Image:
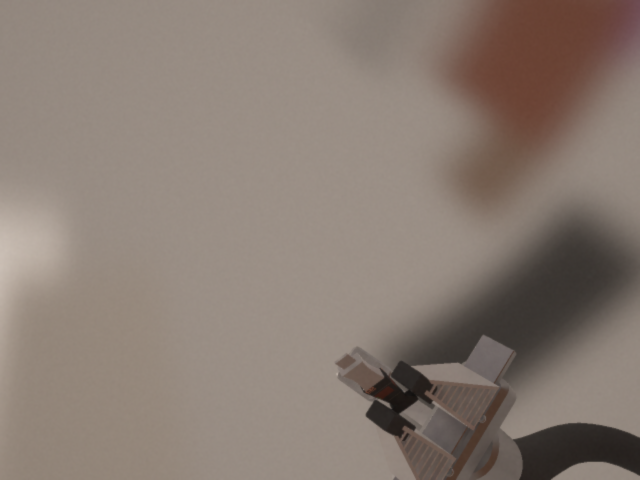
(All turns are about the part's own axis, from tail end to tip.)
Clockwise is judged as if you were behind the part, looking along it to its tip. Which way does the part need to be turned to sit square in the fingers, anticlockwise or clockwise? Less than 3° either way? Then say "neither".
Clockwise
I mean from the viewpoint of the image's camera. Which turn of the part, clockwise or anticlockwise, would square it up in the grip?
Anticlockwise
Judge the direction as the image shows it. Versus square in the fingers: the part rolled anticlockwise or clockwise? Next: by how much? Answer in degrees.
Clockwise, 23°
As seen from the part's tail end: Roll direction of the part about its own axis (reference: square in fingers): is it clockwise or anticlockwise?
Anticlockwise
